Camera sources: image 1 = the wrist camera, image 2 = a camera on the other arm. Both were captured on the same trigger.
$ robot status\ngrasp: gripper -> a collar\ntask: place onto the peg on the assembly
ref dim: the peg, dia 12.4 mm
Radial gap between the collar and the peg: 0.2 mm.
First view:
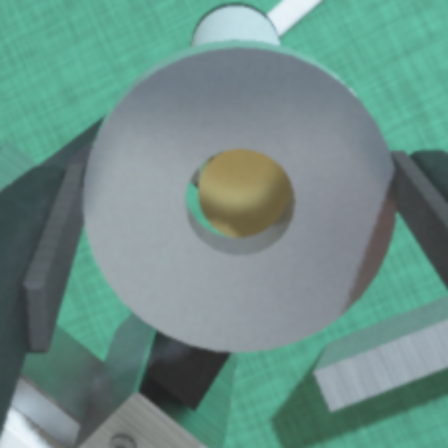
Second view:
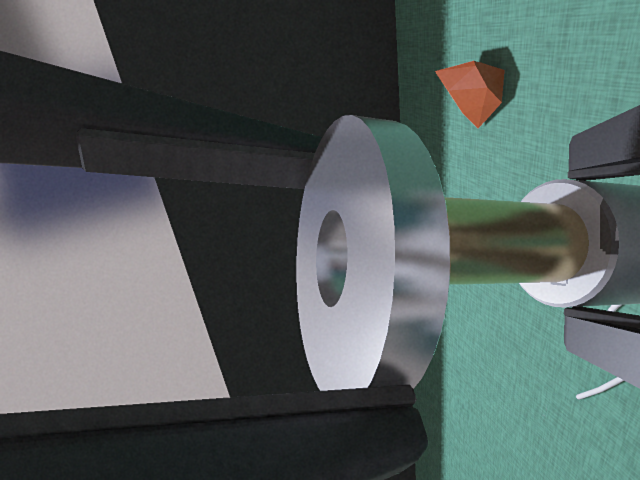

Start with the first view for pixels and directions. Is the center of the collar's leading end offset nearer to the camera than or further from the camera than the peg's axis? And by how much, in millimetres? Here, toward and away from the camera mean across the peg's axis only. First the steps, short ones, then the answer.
The first view: leading end at [237, 187], peg at [246, 193]
The second view: leading end at [371, 259], peg at [416, 240]
Let g be the gap along the axis, d the offset away from the first view's camera, and s the offset to the right in the first view
s ≈ -1.1 mm
In the first view it looks -0.8 mm out along the axis: 0.3 g + 0.95 d + 0.01 s = -0.8
In the second view it looks 5.9 mm out along the axis: 0.85 g - 0.39 d + 0.36 s = 5.9
Solving: g = 6.1 mm, d = -2.8 mm
Answer: 2.8 mm nearer

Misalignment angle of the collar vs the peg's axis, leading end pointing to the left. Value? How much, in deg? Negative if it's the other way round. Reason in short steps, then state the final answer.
Leading end at [237, 187]
10 mm back along its center line: [241, 213]
If it were straight, that would be at [238, 214]
The difference has a component of 3.3 px to the right
At about 8.89 px/mm, that's 3.3 / 8.89 = 0.4 mm
Its back end leans asin(0.4 / 10) = 2° that way, so its leading end points to the left
Answer: 2

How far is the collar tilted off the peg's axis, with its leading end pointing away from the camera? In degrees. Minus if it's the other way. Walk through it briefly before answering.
If it were straight, the collar would be seen about 17° from end-on
It's seen about 17° from end-on
Its back end leans 17 - 17 = 0°
Answer: 0

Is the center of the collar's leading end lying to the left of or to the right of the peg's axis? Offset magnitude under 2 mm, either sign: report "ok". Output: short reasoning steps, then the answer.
Leading end at [237, 187], peg at [246, 193]
Gap along the axis ≈ 6.2 mm
Pushed straight on, it lands at [236, 172]
Its miss has a component of 8.3 px to the left
Scale that way ≈ 7.83 px/mm
Offset = 8.3 / 7.83 = 1.1 mm
Answer: ok
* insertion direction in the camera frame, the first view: [0.05, -0.13, 0.99]
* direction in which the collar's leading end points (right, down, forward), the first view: [0.01, -0.12, 0.99]
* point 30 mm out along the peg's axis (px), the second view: [189, 236]
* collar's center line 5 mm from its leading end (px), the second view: [337, 258]
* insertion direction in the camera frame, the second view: [0.95, 0.02, 0.32]
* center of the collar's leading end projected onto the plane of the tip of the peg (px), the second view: [411, 259]
